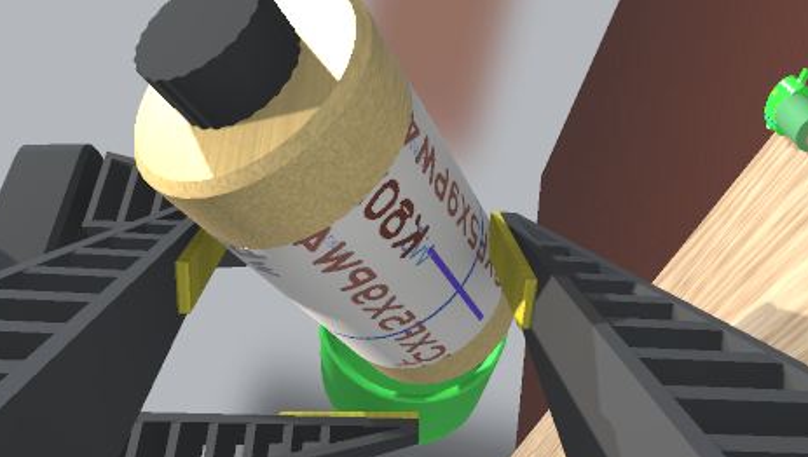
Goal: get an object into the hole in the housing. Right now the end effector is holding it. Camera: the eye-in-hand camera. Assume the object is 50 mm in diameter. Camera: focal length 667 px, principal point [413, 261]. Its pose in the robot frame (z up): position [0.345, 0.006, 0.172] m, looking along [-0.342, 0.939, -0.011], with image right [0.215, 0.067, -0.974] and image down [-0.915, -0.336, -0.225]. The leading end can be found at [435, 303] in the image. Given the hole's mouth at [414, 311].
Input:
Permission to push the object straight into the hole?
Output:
No. Tilt the object's back end 27.8 deg right and 7.4 deg away from the camera, pivoting on its leading end. Move the object 5.5 mm left and 2.7 mm away from the camera. Then slide it straight in.

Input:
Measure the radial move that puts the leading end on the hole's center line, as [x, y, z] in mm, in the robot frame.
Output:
[1.5, 2.3, 5.5]

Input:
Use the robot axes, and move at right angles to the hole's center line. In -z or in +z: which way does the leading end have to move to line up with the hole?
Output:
+z

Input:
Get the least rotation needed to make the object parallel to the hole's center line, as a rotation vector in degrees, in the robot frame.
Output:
[17, 23, 6]

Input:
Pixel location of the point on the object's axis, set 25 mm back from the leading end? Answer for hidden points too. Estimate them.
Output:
[399, 261]

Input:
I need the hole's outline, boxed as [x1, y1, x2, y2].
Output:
[329, 241, 497, 391]

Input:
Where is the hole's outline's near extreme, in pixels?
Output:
[396, 389]

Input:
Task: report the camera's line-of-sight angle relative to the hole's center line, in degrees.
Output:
28.9

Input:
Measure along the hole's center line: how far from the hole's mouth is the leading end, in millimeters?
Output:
12.5 mm

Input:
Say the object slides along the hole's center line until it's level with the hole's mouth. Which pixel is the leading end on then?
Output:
[430, 323]
